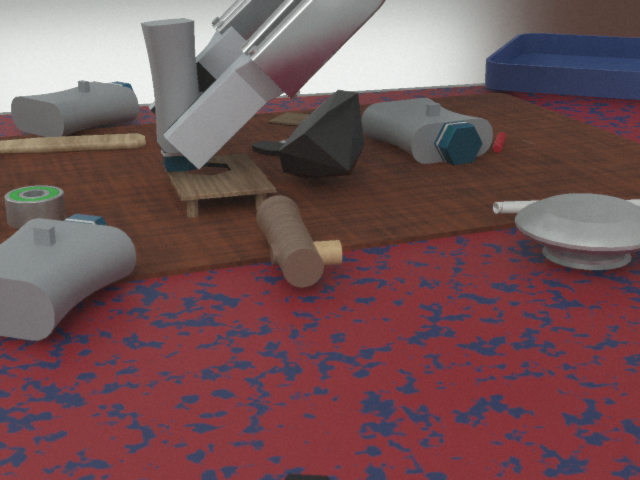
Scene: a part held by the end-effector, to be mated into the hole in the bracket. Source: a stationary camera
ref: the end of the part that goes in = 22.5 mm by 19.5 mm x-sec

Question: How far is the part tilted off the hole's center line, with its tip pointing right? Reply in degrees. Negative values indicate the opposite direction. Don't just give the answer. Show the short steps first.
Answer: Tip at [185, 166]
50 mm back along its center line: [171, 57]
If it were straight, that would be at [180, 58]
The difference has a component of 9.1 px left
At about 2.27 px/mm, that's 9.1 / 2.27 = 4.0 mm
Its tail end leans asin(4.0 / 50) = 5° that way, so its tip points right
=> 5
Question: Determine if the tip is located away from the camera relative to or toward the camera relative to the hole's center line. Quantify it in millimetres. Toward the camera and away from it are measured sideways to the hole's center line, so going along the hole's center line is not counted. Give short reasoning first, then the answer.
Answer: Tip at [185, 166], hole at [208, 168]
Gap along the axis ≈ 1.3 mm
Pushed straight in, it lands at [186, 169]
Its miss has a component of 0.0 px toward the camera
Scale that way ≈ 0.6 px/mm
Offset = 0.0 / 0.6 = 0.0 mm
=> 0.0 mm
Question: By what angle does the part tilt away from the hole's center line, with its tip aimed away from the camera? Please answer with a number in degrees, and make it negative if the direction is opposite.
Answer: -5
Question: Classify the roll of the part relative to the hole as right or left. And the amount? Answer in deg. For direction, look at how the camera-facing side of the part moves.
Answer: Left, 1°
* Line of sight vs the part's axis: 79°
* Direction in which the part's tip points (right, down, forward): [0.10, 0.96, 0.26]
